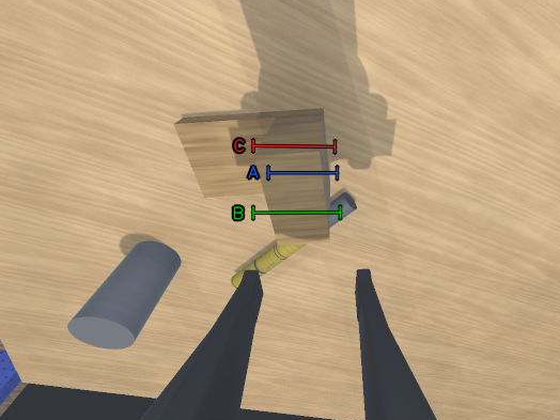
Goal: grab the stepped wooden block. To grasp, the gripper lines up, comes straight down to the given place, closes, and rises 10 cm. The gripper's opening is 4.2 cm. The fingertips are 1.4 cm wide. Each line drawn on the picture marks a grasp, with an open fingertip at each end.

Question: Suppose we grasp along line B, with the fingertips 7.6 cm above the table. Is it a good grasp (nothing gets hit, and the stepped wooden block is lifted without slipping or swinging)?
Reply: No
